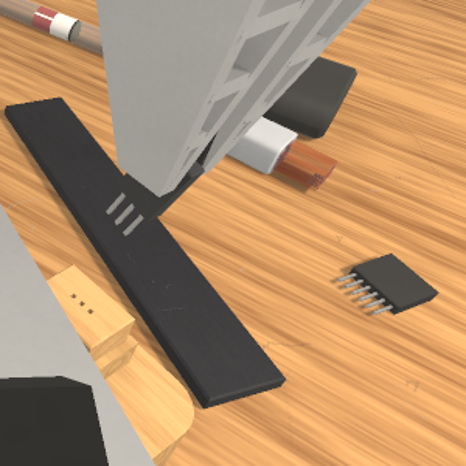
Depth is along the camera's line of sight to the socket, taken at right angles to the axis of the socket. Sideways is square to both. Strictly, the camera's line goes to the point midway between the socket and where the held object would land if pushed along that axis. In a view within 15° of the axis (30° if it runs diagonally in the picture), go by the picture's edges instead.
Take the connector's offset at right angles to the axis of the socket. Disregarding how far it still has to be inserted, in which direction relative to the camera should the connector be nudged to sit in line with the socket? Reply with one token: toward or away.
away

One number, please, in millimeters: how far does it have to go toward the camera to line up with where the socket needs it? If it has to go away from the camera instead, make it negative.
-3.6 mm

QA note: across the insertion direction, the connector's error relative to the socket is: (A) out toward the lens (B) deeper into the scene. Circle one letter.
A

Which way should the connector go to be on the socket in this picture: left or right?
left

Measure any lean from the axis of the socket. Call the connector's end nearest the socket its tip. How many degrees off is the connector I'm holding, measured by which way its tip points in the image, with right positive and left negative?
-15°

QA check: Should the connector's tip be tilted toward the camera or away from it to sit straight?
The tip should be tilted 6° toward the camera.
